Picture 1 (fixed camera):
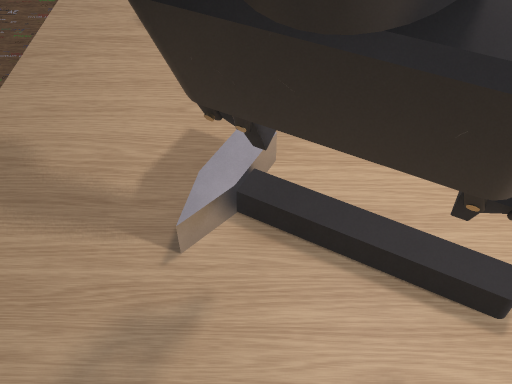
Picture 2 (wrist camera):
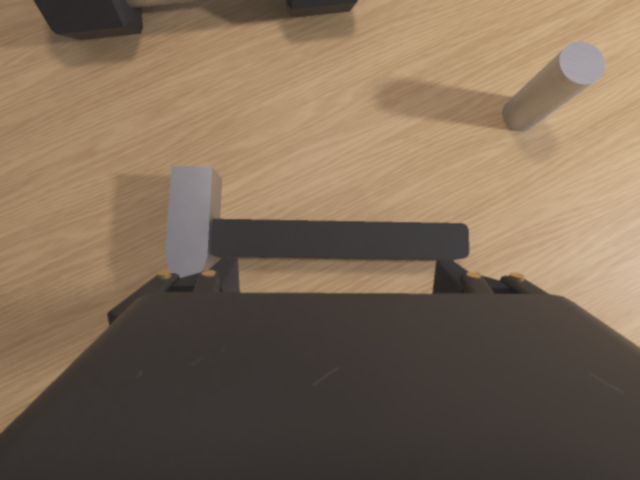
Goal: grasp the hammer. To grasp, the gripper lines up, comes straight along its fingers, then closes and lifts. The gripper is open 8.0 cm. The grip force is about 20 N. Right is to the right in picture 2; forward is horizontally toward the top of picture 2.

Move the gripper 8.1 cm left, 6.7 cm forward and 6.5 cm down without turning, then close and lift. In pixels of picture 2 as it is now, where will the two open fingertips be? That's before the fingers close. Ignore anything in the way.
(129, 170) and (262, 172)

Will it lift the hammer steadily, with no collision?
Yes.

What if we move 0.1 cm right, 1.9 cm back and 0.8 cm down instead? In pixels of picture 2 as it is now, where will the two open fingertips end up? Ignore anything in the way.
(242, 324) and (430, 325)

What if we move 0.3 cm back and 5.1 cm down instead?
(257, 286) and (403, 287)

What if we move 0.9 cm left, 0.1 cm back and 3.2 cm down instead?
(233, 282) and (393, 283)

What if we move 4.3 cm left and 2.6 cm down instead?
(160, 280) and (327, 281)

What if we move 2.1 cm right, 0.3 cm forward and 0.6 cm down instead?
(291, 273) and (477, 274)

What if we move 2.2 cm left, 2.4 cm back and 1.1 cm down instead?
(191, 336) and (376, 336)

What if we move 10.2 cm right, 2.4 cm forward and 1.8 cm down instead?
(464, 228) and (630, 230)
